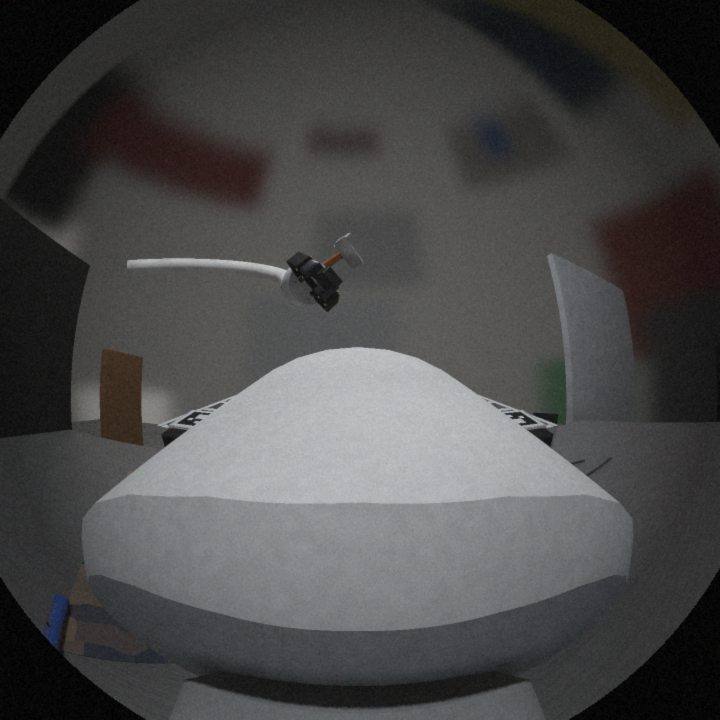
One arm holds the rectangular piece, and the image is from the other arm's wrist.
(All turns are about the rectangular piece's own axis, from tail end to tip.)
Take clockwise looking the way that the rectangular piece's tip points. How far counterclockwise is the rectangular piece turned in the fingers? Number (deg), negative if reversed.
-4
